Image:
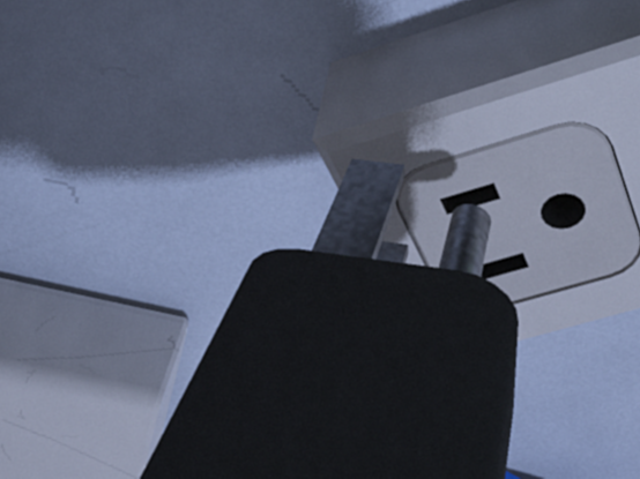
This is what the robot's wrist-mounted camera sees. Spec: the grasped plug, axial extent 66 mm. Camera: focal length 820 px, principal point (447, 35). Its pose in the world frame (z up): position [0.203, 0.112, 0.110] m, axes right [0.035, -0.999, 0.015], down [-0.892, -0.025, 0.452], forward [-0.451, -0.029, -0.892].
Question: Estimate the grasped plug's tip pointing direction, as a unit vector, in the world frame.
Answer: [0.08, -0.19, -0.98]
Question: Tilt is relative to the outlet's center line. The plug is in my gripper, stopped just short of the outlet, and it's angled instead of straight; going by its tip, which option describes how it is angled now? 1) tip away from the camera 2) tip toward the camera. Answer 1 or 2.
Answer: 2
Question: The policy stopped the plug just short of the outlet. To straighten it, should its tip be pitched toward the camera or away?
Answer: Its tip should be pitched away from the camera.
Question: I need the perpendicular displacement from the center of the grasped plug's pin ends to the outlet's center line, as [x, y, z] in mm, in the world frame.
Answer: [-9.2, -13.3, 0.0]
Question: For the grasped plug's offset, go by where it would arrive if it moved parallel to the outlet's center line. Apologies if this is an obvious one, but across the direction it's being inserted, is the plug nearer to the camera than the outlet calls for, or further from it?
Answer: nearer
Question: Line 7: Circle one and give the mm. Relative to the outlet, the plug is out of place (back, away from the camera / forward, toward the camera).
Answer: Forward, toward the camera, 10.6 mm
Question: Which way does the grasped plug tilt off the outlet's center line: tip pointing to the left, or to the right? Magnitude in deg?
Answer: Right, 11.6 degrees
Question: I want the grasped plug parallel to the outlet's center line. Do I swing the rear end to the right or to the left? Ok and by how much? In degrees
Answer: Right, 11.6 degrees
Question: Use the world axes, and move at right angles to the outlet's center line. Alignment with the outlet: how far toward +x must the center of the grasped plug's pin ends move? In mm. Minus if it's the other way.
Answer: -9.2
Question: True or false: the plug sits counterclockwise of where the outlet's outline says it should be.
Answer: False.
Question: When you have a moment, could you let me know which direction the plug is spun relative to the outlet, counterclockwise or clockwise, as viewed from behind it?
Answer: Clockwise
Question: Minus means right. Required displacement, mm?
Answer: -12.3 mm
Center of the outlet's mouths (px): (521, 223)
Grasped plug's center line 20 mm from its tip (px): (381, 349)
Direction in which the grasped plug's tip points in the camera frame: [0.18, -0.51, 0.84]
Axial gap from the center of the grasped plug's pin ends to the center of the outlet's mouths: 9.1 mm
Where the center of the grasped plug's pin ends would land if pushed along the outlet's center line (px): (424, 165)
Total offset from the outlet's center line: 16.2 mm
